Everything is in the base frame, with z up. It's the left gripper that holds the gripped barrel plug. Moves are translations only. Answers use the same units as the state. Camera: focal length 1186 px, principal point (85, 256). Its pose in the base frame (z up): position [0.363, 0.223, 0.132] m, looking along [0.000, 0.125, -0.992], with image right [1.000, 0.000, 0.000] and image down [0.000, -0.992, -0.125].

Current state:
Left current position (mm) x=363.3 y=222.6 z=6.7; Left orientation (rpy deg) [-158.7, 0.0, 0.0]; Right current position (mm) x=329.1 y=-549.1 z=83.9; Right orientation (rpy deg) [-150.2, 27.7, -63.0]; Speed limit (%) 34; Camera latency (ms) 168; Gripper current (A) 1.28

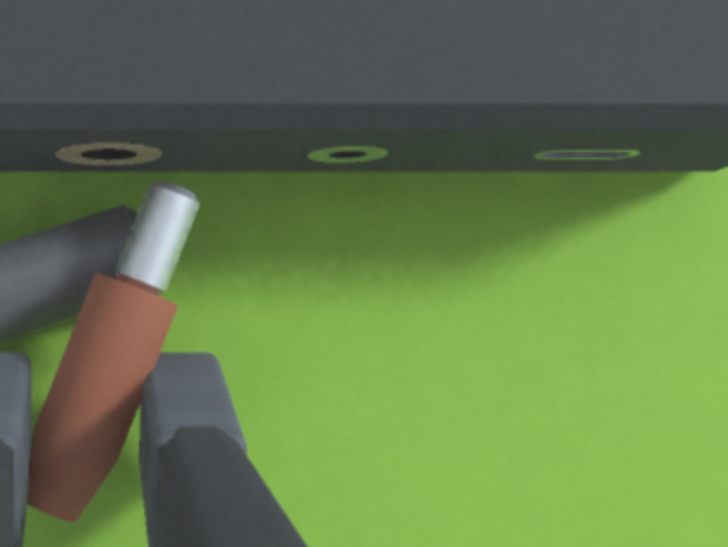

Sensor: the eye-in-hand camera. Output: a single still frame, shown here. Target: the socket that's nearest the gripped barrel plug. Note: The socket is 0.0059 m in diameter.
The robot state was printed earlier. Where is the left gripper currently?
x=363.3 y=222.6 z=6.7
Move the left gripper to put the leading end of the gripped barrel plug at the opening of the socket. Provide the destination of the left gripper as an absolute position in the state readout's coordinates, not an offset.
x=356.5 y=226.5 z=5.1
